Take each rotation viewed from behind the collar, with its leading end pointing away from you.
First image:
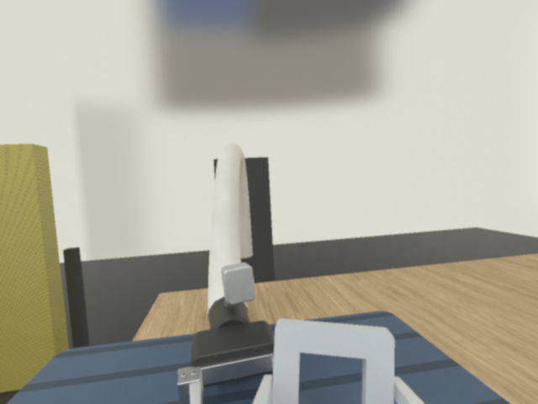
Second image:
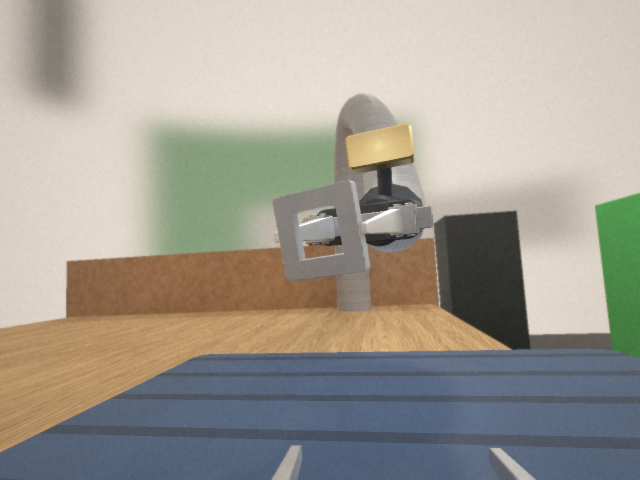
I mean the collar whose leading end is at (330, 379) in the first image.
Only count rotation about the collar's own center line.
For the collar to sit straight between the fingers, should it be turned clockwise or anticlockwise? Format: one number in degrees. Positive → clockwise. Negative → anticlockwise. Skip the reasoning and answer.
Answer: -4
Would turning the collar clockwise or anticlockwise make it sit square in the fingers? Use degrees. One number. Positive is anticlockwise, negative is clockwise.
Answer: 4
